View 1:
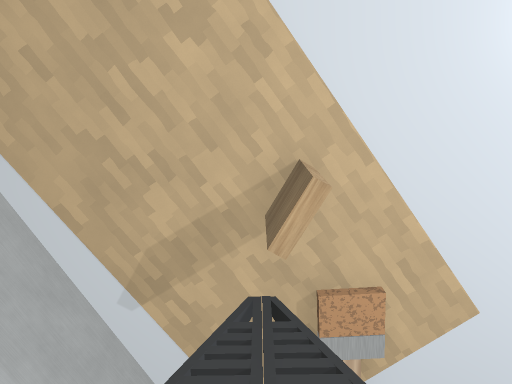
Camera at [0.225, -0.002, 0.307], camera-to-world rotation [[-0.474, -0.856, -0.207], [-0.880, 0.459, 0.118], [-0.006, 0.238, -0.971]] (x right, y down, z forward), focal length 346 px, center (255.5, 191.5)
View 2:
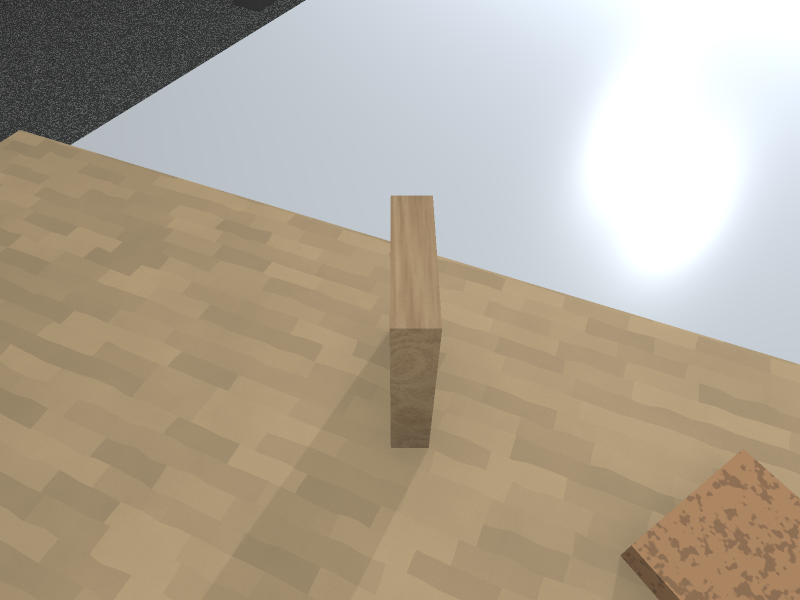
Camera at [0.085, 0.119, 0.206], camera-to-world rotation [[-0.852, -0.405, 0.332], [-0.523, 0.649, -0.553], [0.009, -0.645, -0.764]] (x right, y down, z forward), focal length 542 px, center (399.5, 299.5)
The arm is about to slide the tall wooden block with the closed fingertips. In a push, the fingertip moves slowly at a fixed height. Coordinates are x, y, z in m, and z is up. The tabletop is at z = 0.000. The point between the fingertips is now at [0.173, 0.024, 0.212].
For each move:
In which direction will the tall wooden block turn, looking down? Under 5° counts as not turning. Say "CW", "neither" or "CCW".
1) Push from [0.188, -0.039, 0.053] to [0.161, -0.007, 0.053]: neither
